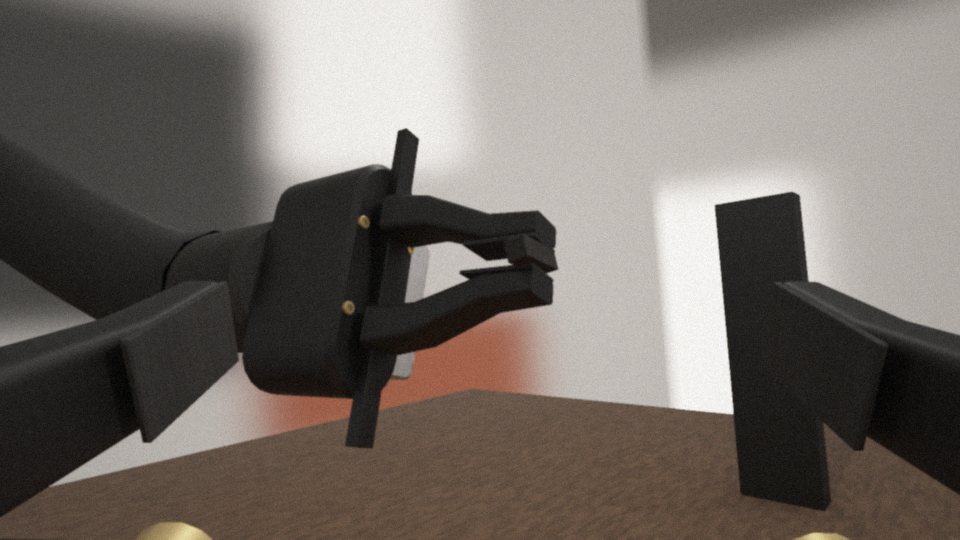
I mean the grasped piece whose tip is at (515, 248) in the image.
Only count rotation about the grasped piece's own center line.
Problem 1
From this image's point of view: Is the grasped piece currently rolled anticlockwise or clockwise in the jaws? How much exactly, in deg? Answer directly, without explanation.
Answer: 13° anticlockwise
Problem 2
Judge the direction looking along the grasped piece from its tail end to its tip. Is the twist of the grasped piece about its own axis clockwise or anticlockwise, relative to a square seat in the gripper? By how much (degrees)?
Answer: 13° clockwise
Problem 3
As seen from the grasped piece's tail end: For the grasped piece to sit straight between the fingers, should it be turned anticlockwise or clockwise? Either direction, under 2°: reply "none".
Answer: anticlockwise
